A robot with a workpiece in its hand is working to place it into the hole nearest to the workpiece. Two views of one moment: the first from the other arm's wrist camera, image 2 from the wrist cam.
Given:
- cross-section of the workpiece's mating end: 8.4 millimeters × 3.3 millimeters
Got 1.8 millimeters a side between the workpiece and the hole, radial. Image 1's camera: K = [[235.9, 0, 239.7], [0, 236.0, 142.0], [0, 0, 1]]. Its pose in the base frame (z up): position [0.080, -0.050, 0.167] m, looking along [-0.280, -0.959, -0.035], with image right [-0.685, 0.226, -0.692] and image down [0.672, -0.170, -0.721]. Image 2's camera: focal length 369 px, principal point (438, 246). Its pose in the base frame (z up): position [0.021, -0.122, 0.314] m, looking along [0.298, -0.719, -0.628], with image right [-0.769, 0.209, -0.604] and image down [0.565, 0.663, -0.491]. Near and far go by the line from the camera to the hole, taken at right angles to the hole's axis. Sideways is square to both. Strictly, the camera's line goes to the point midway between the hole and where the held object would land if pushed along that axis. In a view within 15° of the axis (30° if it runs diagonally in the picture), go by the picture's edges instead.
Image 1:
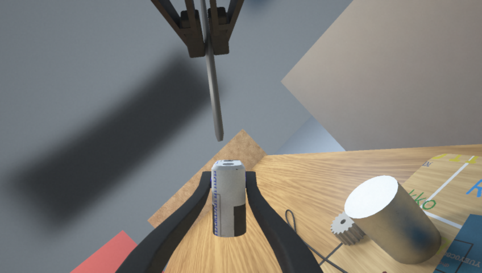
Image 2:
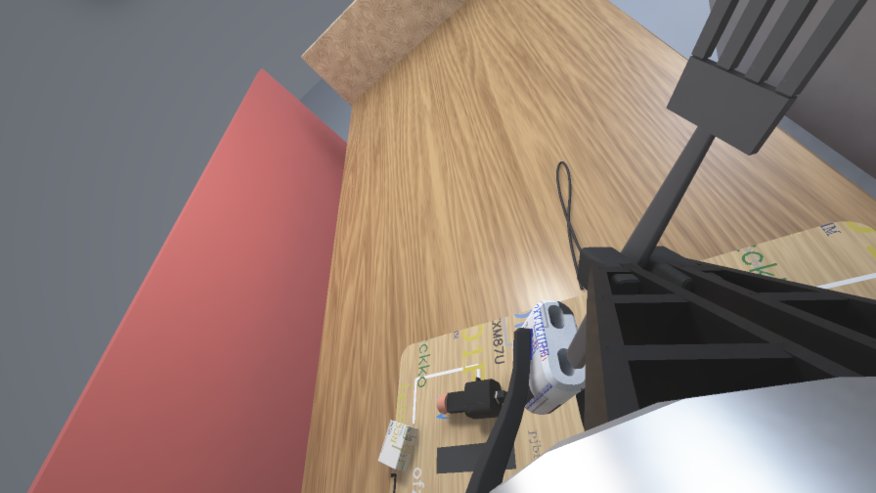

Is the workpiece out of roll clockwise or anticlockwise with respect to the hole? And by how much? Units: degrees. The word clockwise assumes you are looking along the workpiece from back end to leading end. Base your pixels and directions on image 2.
22° anticlockwise
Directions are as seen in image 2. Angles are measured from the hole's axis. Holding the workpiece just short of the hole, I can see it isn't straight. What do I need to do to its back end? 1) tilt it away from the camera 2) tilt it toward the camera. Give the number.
1
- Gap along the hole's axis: 14.1 mm
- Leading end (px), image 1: (220, 141)
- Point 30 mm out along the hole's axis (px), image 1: (227, 114)
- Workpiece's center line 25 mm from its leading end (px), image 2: (591, 329)
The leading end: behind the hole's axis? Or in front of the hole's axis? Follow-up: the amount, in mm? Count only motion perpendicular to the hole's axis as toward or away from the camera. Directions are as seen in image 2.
7.0 mm in front
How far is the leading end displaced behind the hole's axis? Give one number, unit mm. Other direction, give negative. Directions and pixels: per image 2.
-7.0
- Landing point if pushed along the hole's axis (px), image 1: (220, 165)
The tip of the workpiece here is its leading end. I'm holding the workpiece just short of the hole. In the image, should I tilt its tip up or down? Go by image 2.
Up
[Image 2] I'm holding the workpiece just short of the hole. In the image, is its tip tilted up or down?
Down
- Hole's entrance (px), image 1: (228, 164)
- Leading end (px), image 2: (572, 363)
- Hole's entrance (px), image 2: (566, 361)
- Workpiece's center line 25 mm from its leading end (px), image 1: (215, 98)
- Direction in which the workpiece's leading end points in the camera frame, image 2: [0.01, 0.68, 0.74]
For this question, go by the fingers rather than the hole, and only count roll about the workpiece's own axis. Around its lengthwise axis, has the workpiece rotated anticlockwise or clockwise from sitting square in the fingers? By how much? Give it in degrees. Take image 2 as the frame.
22° anticlockwise
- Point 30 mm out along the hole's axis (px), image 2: (597, 331)
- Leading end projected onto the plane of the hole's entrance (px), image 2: (559, 375)
